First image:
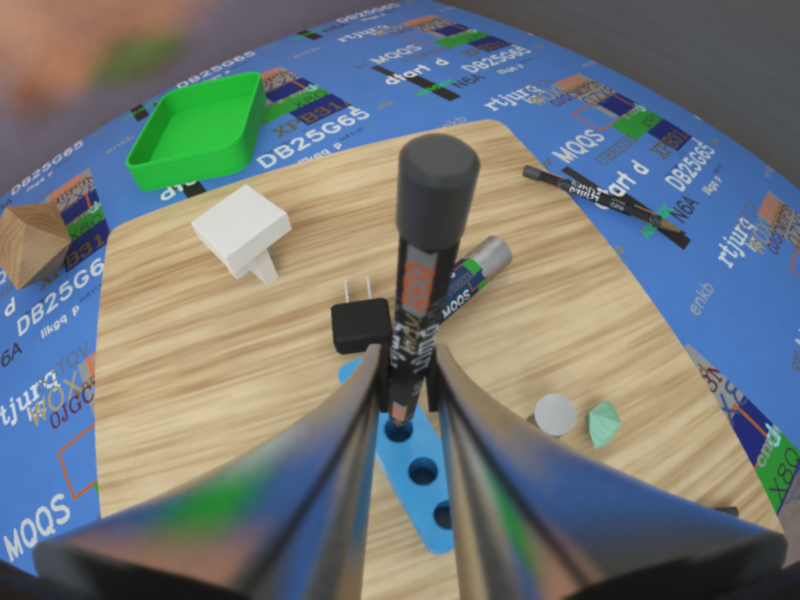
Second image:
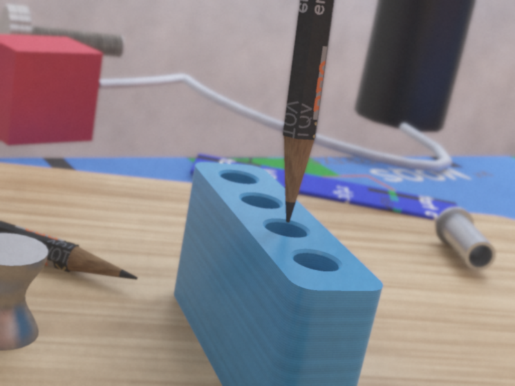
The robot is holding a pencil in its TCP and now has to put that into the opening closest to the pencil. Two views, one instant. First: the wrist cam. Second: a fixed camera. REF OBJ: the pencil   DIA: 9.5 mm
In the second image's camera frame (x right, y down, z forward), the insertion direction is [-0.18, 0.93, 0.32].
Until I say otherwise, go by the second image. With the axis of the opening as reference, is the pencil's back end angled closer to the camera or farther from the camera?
Farther
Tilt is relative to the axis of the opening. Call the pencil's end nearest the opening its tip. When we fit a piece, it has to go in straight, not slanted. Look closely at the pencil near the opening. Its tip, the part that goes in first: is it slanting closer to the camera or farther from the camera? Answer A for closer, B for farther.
A
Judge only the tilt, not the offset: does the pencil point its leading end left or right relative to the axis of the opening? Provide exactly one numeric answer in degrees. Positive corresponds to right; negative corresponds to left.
4
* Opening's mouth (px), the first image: [398, 428]
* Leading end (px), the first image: [398, 426]
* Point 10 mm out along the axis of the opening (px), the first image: [397, 420]
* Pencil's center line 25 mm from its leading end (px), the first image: [401, 409]
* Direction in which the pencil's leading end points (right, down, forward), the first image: [-0.04, 0.49, 0.87]
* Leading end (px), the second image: [287, 222]
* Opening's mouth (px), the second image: [286, 227]
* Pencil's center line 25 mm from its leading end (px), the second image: [300, 127]
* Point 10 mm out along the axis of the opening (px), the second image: [294, 192]
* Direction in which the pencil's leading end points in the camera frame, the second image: [-0.12, 0.97, 0.22]
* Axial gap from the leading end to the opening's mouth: 2 mm
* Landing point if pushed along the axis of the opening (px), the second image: [286, 228]
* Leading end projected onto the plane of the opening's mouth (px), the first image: [398, 427]
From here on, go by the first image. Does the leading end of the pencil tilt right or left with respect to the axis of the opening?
Left
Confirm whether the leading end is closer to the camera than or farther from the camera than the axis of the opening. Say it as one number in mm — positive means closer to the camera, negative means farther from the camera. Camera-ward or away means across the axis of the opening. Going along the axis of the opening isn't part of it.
0
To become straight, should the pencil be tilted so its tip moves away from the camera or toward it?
It should be tilted so its tip moves toward the camera.
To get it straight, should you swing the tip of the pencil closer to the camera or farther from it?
closer
